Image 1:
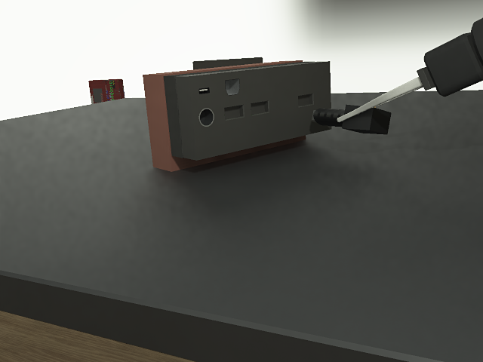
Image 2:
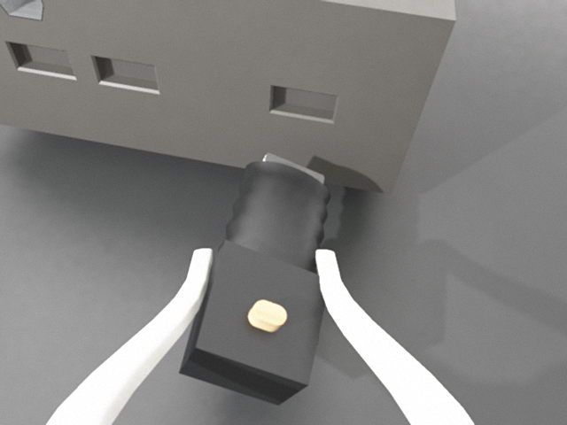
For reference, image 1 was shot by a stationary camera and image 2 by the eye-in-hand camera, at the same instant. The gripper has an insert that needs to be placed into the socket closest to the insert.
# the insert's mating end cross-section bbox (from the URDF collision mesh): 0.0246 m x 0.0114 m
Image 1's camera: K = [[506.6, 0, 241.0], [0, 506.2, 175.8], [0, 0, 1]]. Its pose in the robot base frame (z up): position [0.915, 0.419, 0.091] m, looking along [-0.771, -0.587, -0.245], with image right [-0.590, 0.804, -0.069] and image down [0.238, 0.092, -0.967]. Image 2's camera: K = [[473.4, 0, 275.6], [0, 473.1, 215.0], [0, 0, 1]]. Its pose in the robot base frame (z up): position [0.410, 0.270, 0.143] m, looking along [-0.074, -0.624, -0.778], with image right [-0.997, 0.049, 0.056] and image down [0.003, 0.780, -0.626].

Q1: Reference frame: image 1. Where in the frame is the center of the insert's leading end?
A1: [319, 116]
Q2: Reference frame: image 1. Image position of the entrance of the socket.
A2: [306, 100]
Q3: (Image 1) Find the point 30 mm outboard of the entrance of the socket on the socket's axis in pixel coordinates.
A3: [325, 101]
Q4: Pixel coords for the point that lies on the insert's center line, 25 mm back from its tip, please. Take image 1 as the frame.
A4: [336, 117]
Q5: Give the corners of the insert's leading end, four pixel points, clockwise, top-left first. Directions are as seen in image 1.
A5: [313, 110], [326, 113], [324, 122], [311, 119]
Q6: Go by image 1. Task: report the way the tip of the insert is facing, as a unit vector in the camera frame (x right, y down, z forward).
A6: [-0.64, -0.15, 0.75]
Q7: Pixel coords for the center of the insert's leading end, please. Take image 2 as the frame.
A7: [290, 172]
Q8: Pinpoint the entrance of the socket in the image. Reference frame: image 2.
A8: [303, 104]
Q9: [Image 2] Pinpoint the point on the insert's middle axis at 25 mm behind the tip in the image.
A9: [279, 220]
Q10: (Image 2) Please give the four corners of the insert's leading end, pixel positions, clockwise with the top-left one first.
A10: [268, 152], [323, 175], [312, 191], [259, 169]
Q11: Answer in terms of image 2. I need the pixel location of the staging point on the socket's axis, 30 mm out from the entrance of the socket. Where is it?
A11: [290, 156]
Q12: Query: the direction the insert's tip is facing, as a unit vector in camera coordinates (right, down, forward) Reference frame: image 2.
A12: [0.19, -0.76, 0.62]
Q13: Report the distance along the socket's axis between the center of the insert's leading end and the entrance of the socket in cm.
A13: 2.0 cm
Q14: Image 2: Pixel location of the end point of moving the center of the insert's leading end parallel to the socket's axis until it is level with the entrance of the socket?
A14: [299, 139]
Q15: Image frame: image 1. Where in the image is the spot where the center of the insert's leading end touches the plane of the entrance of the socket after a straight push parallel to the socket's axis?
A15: [306, 115]
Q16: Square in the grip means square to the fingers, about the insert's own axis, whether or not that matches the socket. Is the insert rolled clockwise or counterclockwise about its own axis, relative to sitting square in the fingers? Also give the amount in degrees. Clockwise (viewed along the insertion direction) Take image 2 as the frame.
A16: 19° clockwise
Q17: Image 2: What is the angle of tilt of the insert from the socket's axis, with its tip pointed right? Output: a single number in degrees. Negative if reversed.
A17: 0
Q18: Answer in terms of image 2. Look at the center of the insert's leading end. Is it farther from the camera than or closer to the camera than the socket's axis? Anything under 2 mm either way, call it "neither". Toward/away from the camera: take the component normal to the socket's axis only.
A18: farther
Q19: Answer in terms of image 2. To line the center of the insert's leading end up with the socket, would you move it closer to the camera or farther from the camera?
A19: closer
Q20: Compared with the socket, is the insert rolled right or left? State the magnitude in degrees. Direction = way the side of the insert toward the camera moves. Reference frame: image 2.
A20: 17° right
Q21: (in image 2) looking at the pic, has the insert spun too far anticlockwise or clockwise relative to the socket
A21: clockwise
